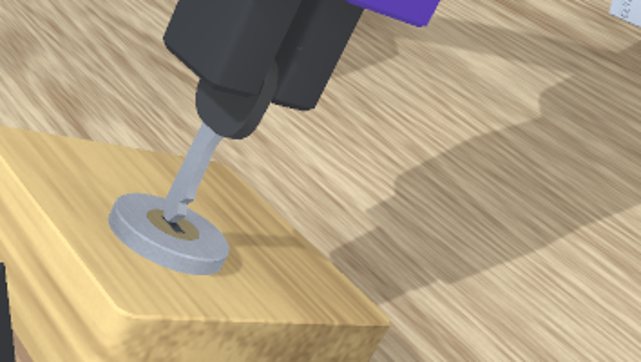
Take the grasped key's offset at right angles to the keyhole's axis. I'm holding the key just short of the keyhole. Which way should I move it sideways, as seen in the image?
Right.

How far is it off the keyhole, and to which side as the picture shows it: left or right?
1 mm to the left

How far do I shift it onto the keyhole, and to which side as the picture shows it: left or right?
1 mm to the right
